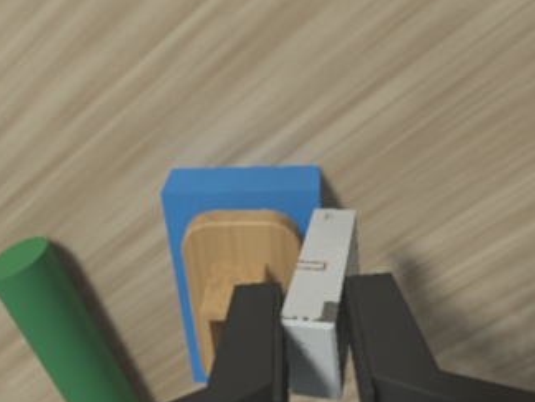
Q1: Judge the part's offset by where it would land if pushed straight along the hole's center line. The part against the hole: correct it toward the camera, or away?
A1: away
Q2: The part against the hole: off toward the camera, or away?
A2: toward the camera
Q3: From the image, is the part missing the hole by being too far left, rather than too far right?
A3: No
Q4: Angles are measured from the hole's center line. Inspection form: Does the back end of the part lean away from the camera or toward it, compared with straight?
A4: The back end leans 2° toward the camera.
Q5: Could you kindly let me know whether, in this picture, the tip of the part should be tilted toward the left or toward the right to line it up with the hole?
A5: The tip should be tilted toward the left.
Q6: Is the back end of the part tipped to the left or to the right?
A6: left
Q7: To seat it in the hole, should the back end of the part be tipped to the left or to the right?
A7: right
